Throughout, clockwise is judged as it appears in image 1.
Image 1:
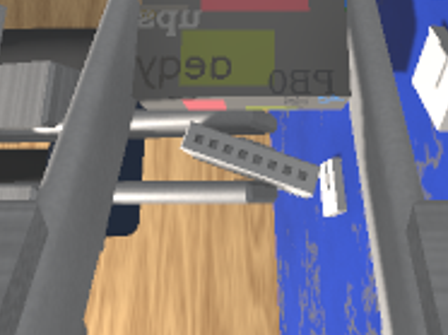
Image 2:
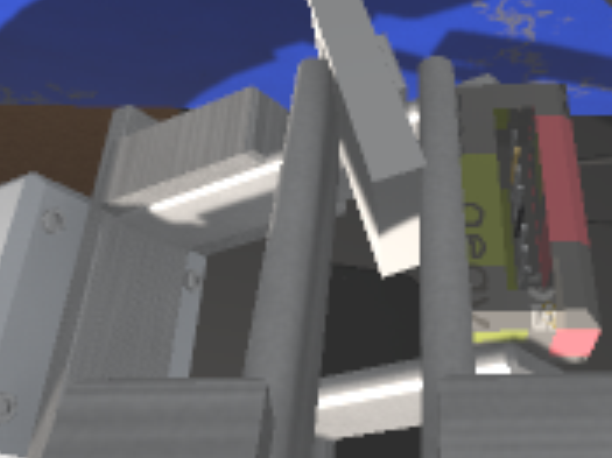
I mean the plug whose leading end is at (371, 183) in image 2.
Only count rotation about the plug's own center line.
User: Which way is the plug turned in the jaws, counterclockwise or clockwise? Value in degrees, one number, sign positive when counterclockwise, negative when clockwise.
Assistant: -18.5

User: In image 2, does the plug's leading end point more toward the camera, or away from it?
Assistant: Away
